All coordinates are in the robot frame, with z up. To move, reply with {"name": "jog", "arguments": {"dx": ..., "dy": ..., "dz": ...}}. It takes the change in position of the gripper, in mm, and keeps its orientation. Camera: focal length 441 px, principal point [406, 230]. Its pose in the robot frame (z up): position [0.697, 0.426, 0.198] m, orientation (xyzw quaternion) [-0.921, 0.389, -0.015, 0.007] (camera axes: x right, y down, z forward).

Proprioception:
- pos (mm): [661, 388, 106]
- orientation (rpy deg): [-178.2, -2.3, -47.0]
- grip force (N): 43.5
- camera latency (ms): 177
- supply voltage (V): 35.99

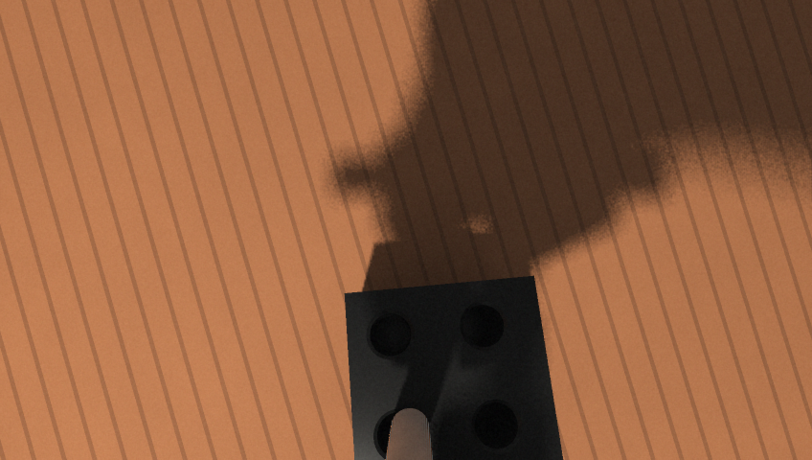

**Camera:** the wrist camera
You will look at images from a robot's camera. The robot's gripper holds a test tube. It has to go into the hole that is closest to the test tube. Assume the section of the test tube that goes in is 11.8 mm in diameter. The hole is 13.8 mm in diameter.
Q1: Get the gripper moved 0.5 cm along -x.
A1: {"name": "jog", "arguments": {"dx": -5, "dy": 0, "dz": 0}}
